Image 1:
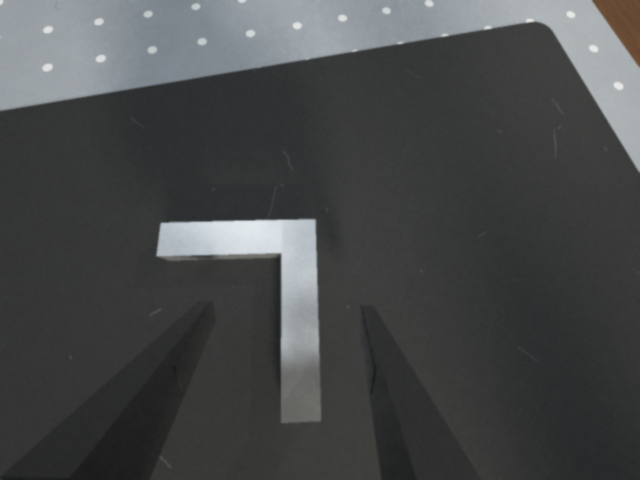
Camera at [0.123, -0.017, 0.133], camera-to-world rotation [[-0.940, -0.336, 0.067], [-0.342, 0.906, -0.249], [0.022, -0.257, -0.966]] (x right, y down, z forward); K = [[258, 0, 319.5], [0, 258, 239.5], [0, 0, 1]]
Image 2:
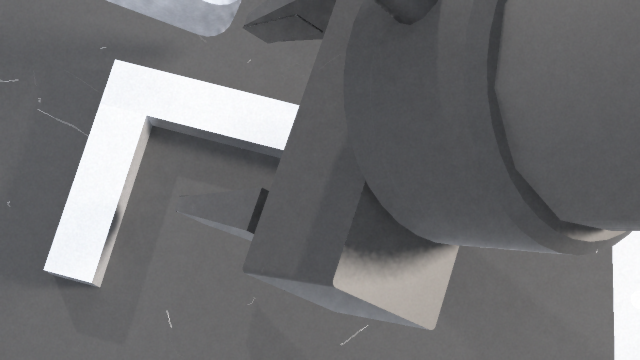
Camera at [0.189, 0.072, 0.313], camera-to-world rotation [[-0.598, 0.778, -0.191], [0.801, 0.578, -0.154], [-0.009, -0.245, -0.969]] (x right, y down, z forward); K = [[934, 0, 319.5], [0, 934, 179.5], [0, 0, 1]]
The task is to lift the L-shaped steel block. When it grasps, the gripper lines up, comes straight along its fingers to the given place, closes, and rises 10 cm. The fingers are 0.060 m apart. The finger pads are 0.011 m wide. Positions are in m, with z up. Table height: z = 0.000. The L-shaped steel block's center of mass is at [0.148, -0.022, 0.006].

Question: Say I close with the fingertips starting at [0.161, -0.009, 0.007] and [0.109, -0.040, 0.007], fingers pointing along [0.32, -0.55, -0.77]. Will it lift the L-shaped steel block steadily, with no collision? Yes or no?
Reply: Yes
